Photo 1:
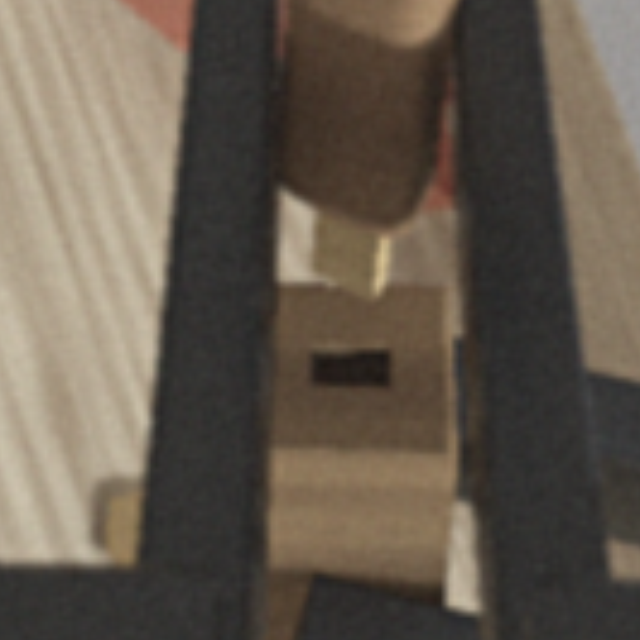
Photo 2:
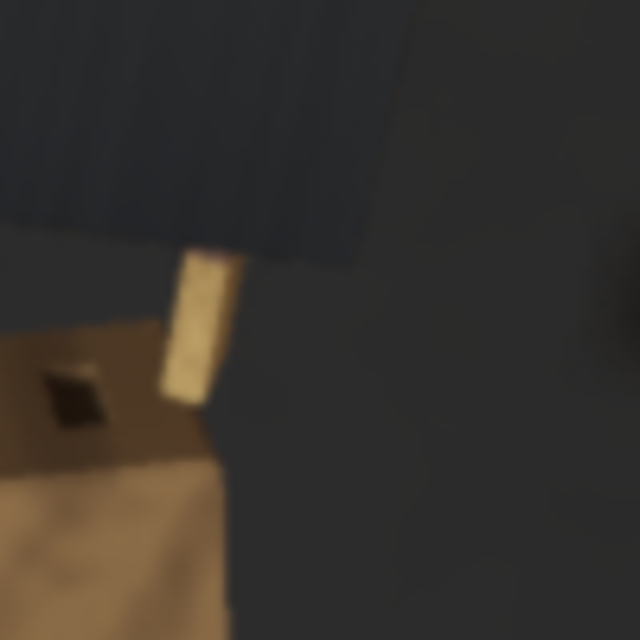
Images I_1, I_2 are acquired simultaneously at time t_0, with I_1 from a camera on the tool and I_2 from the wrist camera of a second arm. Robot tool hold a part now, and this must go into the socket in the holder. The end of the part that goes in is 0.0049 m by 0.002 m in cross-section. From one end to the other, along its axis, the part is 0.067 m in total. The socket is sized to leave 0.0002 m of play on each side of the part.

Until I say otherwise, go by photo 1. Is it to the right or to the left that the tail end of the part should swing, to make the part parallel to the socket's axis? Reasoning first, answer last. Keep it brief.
Tip at (347, 276)
20 mm back along its center line: (365, 78)
If it were straight, that would be at (346, 128)
The difference has a component of 18.7 px to the right
At about 15.35 px/mm, that's 18.7 / 15.35 = 1.2 mm
Its tail end leans asin(1.2 / 20) = 3° that way, so its tip points to the left
Answer: Left

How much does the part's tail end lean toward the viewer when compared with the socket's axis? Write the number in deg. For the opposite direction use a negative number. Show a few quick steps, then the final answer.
If it were straight, the part would be seen about 24° from end-on
It's seen about 35° from end-on
Its tail end leans 35 - 24 = 11° away from the viewer, so its tip points toward the viewer
Answer: -11

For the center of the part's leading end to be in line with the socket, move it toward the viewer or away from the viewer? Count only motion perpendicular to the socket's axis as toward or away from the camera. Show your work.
Photo 1: tip at (347, 276), socket at (350, 366)
Photo 2: tip at (193, 375), socket at (76, 396)
Let g be the gap along the axis, d the offset away from photo 1's camera, and s the offset to the right in photo 1
s ≈ -0.2 mm
In photo 1 it looks 5.4 mm out along the axis: 0.38 g + 0.92 d = 5.4
In photo 2 it looks 0.8 mm out along the axis: 0.87 g + 0.06 d - 0.49 s = 0.8
Solving: g = 0.4 mm, d = 5.7 mm
Answer: Toward

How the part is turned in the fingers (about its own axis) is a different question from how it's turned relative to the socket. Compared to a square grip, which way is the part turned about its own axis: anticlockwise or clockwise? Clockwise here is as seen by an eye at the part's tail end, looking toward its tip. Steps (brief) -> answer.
Across its tip, its midline runs from (315, 260) to (379, 291)
Square in the fingers, that would run from (312, 273) to (382, 278)
So it's rolled about 24° clockwise
Answer: Clockwise

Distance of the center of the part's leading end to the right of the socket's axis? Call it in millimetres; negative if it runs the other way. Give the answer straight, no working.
-0.2

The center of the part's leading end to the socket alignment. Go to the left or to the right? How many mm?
Right, 0.2 mm

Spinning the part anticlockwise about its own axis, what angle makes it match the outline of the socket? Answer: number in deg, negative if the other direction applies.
24
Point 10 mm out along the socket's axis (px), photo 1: (350, 297)
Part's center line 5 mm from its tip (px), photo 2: (210, 281)
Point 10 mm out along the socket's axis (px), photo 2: (68, 200)
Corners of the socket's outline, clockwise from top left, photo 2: (42, 371), (92, 365), (111, 423), (58, 428)
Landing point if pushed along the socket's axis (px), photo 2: (193, 382)
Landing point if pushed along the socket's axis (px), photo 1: (347, 278)
